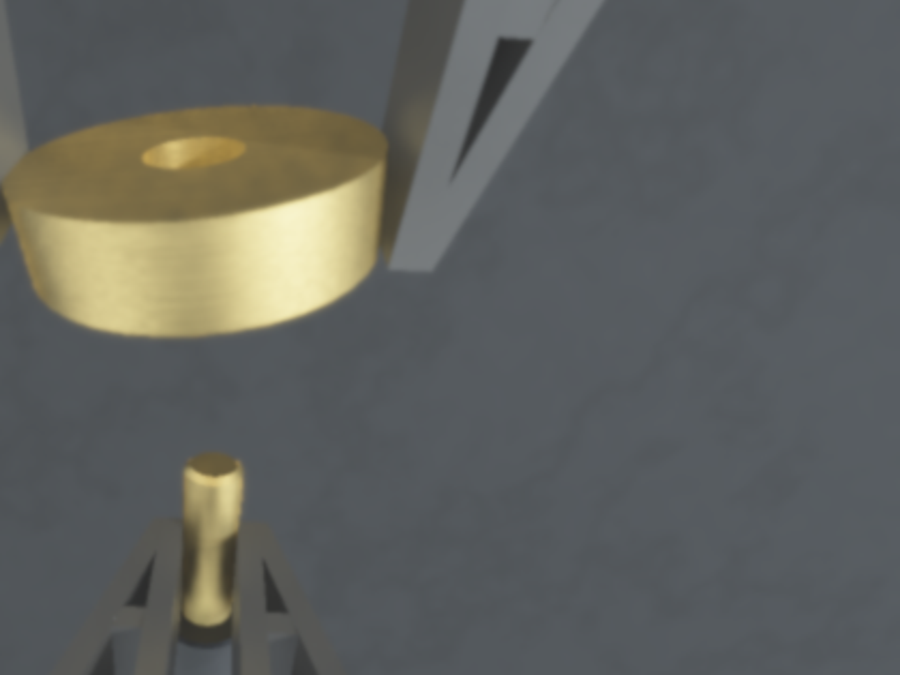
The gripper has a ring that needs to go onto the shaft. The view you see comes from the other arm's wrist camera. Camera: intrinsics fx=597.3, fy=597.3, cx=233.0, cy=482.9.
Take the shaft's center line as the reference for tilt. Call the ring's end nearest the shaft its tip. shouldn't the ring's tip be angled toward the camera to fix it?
yes

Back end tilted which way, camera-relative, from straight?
Toward the camera.

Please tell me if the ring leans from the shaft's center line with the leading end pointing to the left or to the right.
right

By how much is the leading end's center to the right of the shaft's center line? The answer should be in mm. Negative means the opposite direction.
-2.2

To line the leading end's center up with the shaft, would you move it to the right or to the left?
right

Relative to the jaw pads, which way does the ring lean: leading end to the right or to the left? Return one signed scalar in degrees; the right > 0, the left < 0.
8

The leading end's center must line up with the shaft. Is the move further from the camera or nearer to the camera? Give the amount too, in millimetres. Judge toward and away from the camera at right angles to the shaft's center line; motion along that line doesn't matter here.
further, 0.1 mm
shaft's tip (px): [213, 464]
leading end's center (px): [204, 250]
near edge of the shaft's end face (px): [213, 477]
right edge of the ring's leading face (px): [375, 237]
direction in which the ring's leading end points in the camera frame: [0.08, 0.72, 0.69]
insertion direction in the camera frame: [-0.06, 0.83, 0.56]
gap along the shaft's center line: 28.1 mm
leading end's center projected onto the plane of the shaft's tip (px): [197, 464]
